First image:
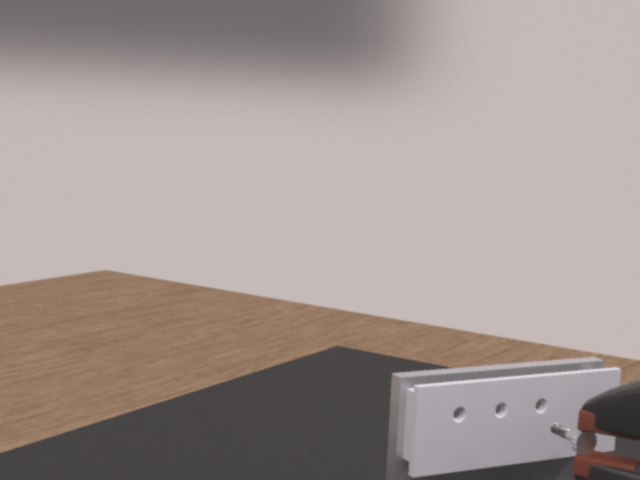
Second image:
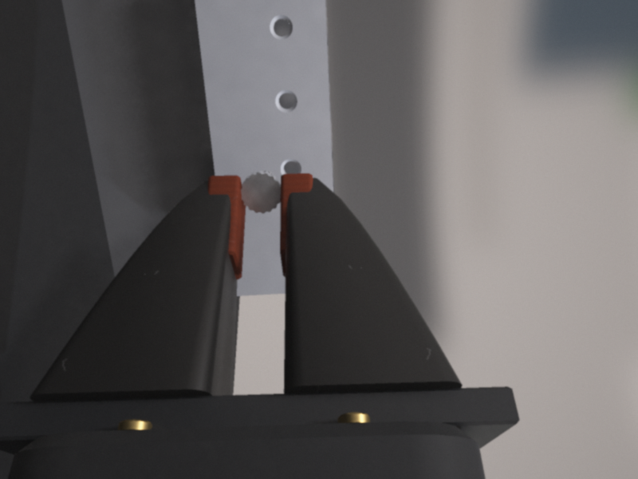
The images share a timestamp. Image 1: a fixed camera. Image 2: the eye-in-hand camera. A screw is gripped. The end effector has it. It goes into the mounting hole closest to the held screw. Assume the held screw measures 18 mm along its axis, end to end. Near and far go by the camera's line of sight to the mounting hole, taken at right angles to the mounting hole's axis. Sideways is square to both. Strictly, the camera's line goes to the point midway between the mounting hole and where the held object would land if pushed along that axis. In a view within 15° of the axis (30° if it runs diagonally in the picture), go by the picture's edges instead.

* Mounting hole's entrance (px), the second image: (291,169)
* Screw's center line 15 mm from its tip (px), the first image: (581,440)
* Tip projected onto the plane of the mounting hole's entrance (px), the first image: (541,422)
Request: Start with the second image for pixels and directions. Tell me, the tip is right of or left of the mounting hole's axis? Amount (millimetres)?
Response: Left, 6.2 mm
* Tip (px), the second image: (266,178)
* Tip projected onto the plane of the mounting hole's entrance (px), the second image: (268,172)
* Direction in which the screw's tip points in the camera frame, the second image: [-0.02, -0.31, 0.95]
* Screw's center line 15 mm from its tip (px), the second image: (262,190)
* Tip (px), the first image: (554,427)
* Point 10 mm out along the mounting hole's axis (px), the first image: (558,413)
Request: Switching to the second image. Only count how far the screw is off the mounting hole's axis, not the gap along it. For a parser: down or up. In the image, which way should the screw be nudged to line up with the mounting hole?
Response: up
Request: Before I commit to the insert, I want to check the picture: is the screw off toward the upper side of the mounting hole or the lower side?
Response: It's off toward the lower side in the picture.
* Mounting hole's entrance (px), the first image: (541,406)
